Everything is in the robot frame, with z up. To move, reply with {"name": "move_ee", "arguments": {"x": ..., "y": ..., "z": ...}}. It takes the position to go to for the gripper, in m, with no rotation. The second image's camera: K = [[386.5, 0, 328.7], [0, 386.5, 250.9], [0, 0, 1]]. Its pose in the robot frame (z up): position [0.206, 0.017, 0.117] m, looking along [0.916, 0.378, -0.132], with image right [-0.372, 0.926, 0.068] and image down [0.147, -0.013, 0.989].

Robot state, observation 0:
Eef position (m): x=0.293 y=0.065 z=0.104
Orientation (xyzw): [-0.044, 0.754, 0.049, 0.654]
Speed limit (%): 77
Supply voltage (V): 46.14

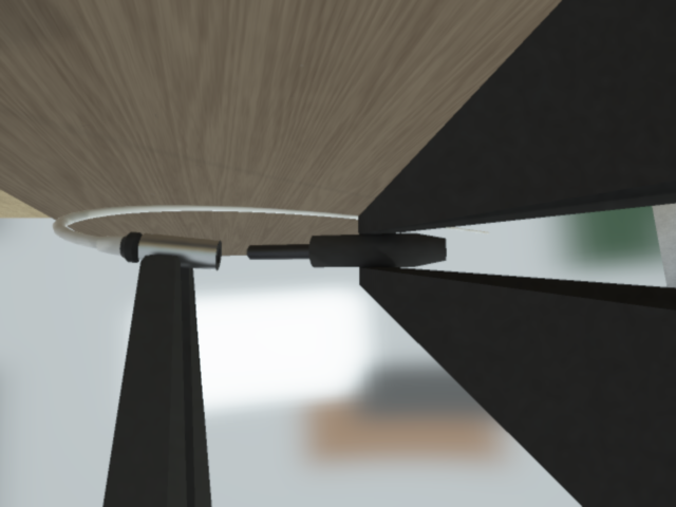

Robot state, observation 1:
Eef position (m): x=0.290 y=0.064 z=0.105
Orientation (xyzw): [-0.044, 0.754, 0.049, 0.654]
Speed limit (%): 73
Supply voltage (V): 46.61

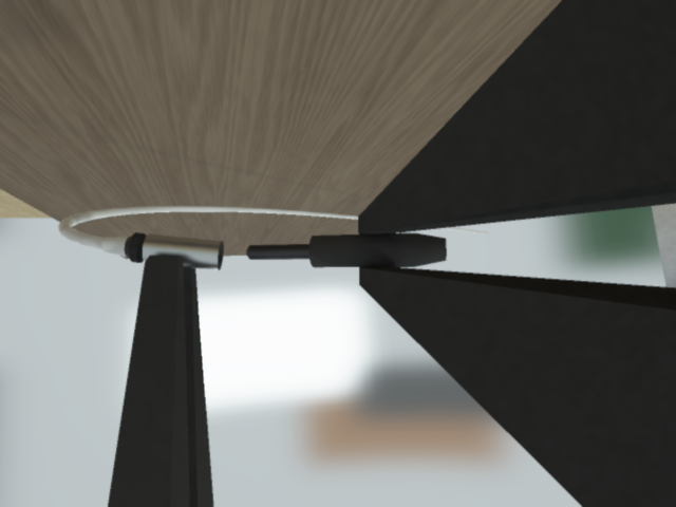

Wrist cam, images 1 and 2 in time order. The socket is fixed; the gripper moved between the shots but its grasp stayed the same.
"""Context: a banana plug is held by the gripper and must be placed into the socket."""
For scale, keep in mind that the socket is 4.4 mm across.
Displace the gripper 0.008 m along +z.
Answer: {"name": "move_ee", "arguments": {"x": 0.290, "y": 0.064, "z": 0.113}}
